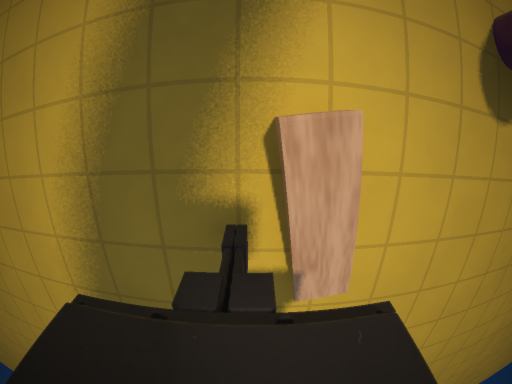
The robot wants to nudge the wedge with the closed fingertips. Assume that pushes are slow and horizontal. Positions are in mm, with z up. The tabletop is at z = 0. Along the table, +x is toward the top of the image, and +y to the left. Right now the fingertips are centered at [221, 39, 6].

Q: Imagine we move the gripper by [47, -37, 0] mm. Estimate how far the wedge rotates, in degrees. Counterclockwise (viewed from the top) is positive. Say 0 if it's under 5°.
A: -18

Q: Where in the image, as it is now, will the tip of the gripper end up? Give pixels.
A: [315, 151]

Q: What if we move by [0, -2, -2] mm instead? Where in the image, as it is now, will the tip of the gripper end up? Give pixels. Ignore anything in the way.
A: [241, 240]

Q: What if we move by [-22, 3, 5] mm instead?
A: [233, 281]
